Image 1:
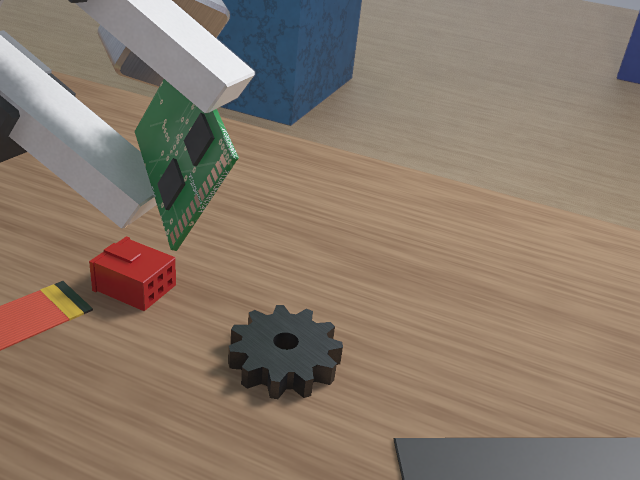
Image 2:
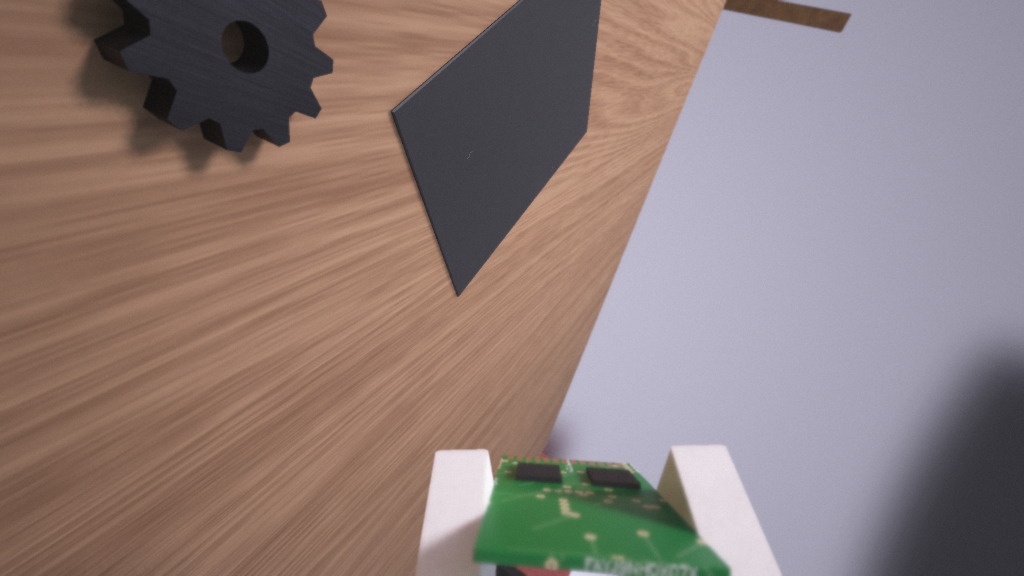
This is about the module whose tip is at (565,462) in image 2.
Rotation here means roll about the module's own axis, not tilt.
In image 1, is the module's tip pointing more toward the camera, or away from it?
Toward
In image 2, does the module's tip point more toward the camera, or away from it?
Away
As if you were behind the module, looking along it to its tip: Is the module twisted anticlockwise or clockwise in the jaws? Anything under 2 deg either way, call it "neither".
Clockwise
